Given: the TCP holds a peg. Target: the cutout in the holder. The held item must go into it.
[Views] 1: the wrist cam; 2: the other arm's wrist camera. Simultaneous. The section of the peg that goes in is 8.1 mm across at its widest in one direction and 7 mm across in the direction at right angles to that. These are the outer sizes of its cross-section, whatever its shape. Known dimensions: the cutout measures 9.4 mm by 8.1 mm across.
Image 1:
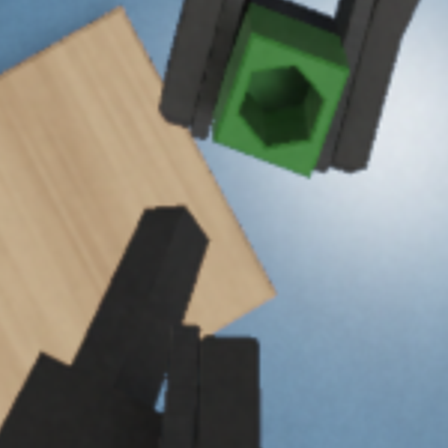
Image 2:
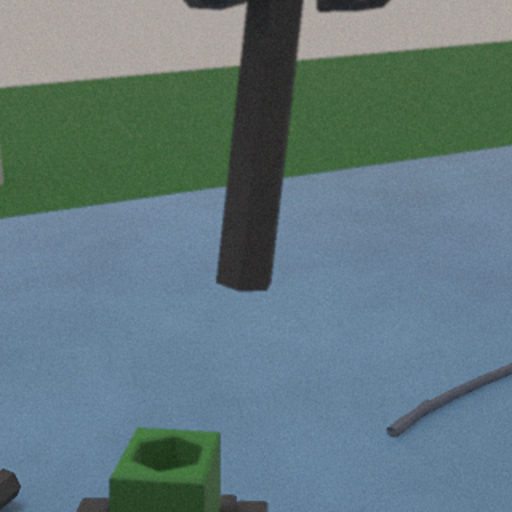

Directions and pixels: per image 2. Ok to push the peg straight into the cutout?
No. Tilt the peg's tail end 6 degrees left, pivoting on its tip. Roll it 3 degrees counterclockwise, as seen from its tail end. Shift the peg 10 mm left and 10 mm toward the camera. Then push it straight in.

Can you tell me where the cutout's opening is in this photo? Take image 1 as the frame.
(281, 106)

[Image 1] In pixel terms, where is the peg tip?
(169, 242)

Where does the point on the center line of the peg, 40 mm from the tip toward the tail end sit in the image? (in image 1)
(91, 439)

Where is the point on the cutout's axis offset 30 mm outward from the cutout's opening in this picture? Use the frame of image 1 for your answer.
(291, 208)

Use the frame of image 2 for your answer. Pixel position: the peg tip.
(243, 283)

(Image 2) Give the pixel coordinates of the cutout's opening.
(168, 451)

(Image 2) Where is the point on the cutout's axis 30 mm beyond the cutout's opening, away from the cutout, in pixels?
(167, 212)

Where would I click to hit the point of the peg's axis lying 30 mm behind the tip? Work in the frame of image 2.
(268, 62)

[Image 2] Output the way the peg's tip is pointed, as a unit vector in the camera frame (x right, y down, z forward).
[-0.11, 0.99, 0.07]

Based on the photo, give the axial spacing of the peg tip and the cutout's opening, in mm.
18 mm

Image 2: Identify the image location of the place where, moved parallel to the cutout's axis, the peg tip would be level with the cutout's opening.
(243, 414)

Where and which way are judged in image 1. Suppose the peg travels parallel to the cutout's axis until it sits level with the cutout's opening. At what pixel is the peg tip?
(176, 177)

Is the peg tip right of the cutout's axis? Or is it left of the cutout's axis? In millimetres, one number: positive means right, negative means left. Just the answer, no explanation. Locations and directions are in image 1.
-11

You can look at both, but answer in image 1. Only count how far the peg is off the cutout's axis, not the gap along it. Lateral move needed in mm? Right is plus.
11 mm
